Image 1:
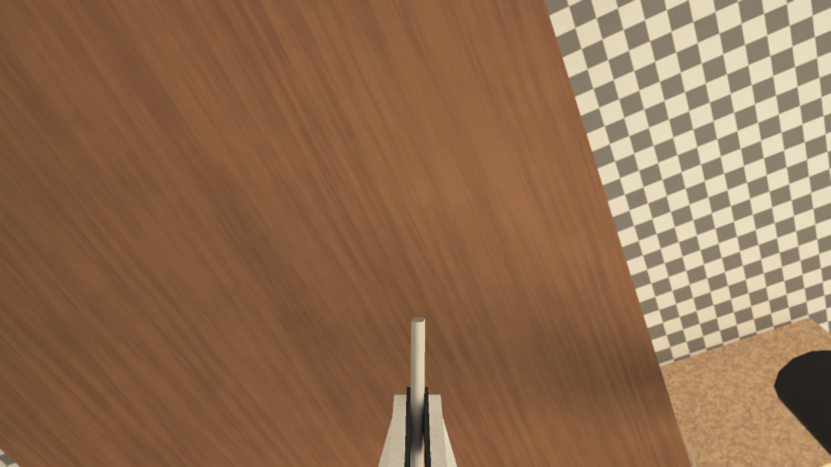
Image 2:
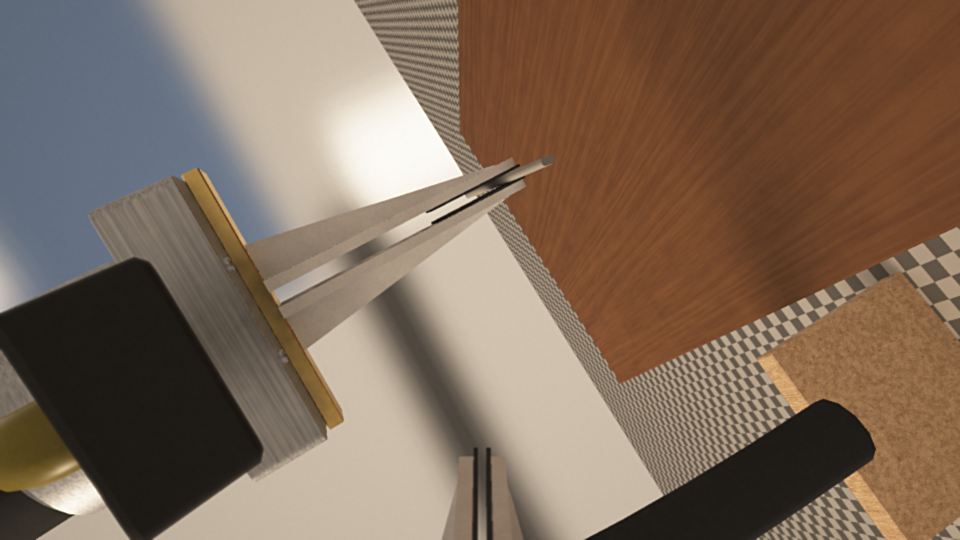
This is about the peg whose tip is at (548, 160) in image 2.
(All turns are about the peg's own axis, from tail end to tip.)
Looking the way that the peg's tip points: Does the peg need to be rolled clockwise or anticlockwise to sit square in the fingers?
Clockwise
